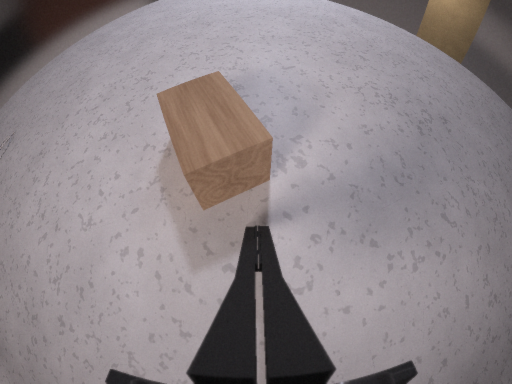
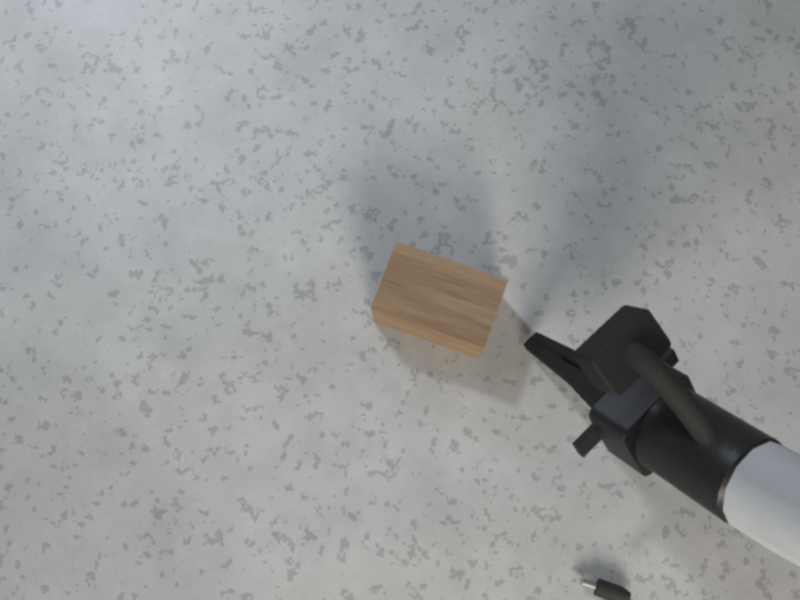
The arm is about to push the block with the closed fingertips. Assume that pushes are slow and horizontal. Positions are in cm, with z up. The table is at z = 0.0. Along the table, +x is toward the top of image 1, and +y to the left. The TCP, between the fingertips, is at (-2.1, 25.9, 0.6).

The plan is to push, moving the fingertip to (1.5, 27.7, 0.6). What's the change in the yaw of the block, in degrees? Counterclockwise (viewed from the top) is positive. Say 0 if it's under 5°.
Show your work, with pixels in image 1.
The push goes from (257, 229) to (231, 179).
In image 1, it goes mostly up.
The center of mass is at (210, 133). Projected to the push's height, it's at (213, 148).
The push's line passes through the center of mass.
Pushing up, through the center of mass, slides it with almost no turn.
Answer: 0

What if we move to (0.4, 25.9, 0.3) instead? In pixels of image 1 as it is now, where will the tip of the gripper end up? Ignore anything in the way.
(257, 195)

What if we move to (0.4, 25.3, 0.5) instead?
(266, 194)
